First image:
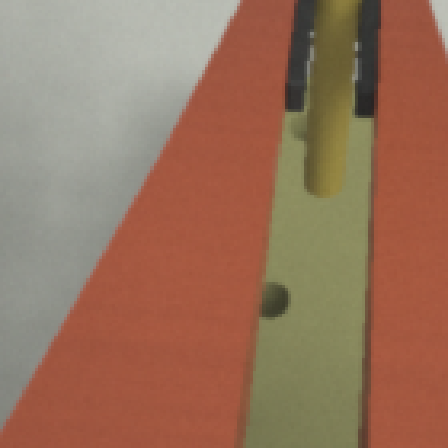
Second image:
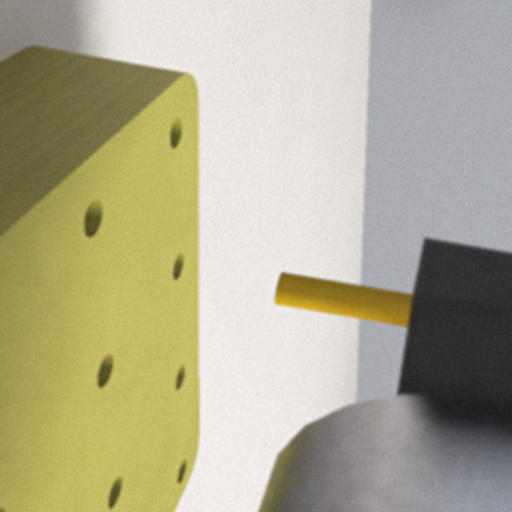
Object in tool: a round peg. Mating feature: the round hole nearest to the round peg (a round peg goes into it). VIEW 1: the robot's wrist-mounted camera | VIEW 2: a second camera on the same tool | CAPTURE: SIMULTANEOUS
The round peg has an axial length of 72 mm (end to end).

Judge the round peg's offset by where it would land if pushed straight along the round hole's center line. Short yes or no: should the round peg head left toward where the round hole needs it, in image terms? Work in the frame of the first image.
Yes

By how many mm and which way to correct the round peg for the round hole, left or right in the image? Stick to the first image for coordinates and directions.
7.1 mm left

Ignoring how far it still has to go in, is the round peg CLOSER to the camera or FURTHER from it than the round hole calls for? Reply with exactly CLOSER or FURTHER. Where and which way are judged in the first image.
CLOSER
